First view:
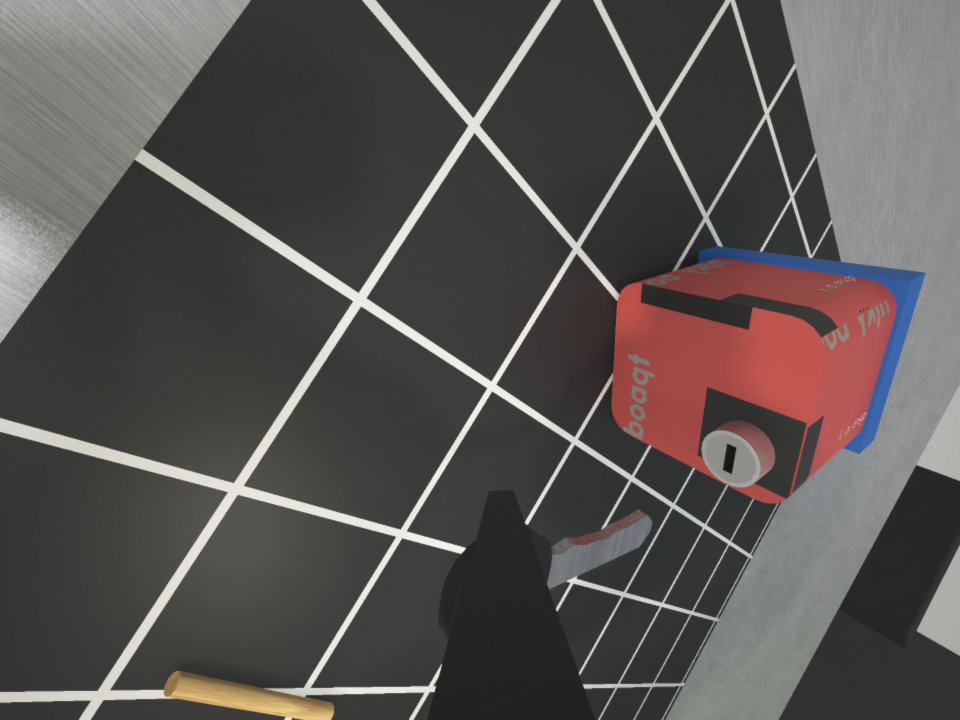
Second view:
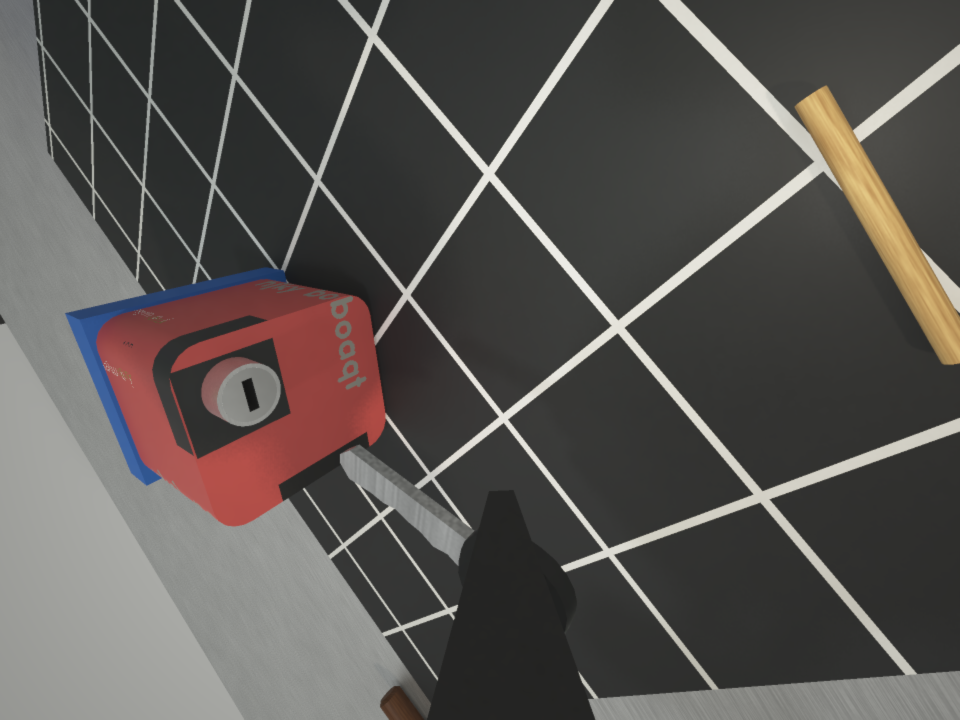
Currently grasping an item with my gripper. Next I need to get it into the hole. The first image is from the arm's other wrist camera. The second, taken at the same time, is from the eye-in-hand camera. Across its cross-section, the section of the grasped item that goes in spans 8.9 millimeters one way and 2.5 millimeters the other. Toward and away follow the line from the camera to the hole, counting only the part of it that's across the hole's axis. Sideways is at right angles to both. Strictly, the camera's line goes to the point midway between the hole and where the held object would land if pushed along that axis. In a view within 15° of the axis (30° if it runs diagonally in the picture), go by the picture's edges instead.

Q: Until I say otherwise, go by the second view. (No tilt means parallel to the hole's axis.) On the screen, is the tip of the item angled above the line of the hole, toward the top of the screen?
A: Yes

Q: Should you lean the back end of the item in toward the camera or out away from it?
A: toward

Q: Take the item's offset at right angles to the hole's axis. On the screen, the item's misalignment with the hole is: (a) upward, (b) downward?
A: (b) downward

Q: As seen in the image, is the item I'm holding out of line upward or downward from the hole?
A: downward

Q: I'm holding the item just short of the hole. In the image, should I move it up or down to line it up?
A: up
